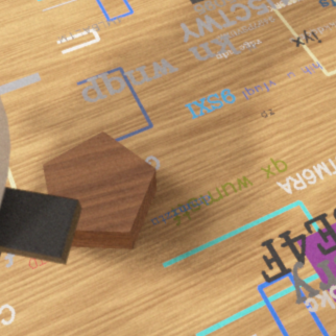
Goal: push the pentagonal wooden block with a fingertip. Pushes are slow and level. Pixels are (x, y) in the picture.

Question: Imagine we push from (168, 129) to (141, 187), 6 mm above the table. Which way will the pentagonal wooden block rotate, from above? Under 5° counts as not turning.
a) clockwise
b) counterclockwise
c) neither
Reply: a
